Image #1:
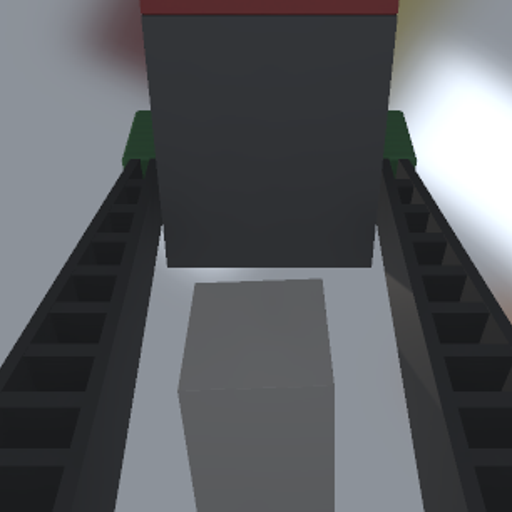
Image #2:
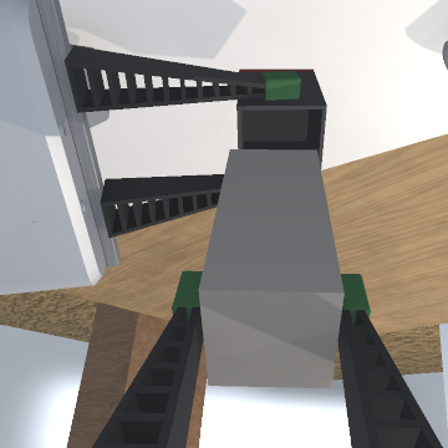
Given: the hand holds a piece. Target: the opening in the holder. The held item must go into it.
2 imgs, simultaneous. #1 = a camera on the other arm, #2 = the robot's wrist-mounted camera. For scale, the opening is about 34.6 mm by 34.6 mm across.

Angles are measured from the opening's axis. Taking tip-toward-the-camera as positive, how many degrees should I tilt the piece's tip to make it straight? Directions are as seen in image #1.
2.6 degrees
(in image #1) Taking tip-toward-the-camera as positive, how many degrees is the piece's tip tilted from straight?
-2.6 degrees
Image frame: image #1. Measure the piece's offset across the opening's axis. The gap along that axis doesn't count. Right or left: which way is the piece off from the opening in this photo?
It's off to the left.
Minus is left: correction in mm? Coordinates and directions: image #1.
2.9 mm
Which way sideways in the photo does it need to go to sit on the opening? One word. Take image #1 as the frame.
right
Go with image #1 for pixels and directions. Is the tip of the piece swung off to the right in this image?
No.
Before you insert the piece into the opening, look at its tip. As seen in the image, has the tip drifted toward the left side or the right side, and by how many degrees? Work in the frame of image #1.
The left side, 2.7 degrees
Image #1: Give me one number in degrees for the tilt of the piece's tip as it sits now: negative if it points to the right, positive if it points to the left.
+2.7°
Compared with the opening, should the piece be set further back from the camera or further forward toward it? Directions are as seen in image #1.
Further back
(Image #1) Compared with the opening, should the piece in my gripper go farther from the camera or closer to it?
It should go farther from the camera.
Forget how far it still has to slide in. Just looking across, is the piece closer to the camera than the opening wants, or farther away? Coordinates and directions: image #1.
closer
